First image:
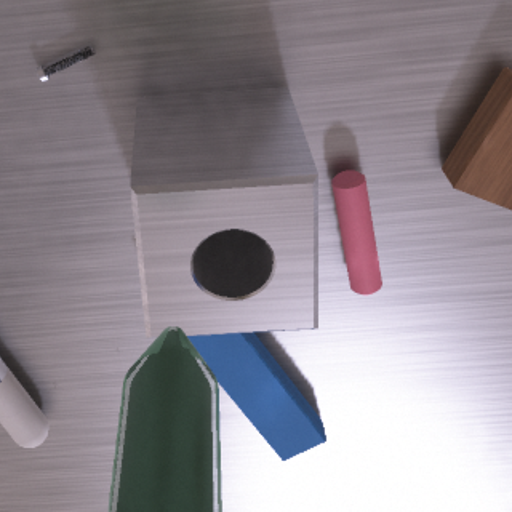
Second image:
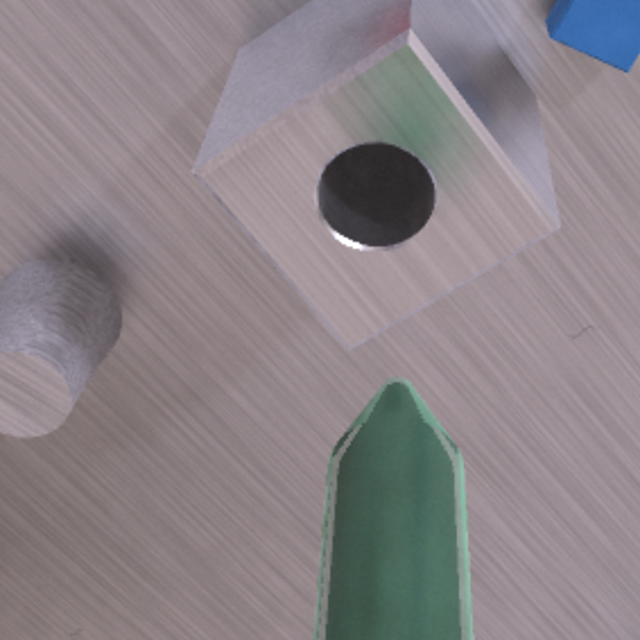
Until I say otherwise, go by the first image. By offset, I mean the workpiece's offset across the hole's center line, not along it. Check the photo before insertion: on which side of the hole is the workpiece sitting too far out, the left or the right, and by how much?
The left, 14.5 mm
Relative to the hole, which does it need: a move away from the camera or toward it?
away
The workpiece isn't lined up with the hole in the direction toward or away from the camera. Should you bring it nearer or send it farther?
Farther
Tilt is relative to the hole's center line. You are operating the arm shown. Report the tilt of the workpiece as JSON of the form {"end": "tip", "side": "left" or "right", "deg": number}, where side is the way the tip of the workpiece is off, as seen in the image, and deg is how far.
{"end": "tip", "side": "right", "deg": 2.1}
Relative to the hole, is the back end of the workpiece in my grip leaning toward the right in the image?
No
